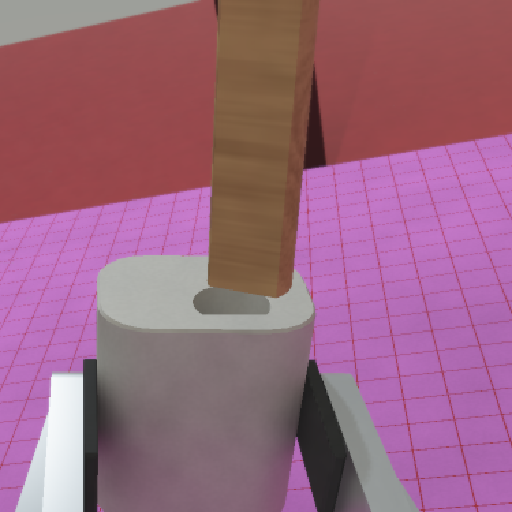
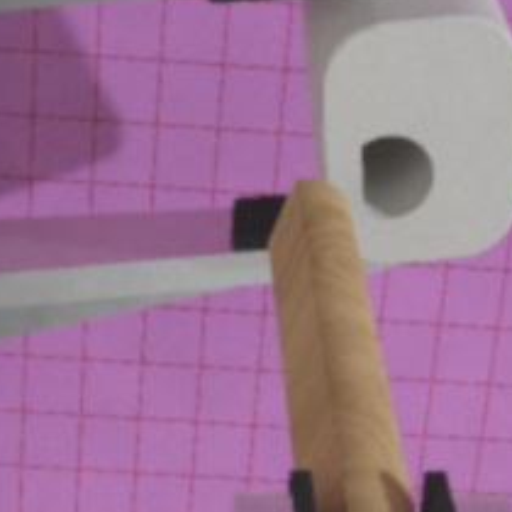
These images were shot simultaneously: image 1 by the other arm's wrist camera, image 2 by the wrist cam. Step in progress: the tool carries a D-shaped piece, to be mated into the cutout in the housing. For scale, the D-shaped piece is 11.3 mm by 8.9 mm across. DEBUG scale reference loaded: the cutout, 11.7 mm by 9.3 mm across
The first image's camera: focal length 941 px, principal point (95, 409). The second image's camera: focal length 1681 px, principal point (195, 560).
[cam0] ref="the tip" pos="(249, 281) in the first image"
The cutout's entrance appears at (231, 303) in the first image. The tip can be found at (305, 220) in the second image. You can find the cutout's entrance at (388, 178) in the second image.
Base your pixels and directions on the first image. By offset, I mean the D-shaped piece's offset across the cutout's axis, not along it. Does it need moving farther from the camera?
Yes.
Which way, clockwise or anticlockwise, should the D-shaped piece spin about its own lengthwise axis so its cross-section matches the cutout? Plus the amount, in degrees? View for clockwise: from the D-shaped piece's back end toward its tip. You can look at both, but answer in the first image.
26 deg anticlockwise
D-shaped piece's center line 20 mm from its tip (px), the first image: (259, 135)
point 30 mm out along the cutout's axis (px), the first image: (252, 103)
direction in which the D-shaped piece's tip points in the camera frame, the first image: [0.03, 0.82, 0.57]
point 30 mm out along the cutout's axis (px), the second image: (416, 292)
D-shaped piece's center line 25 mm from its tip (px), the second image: (320, 313)
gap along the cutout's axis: 9.5 mm
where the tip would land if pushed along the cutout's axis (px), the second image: (300, 187)
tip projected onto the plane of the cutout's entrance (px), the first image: (242, 342)
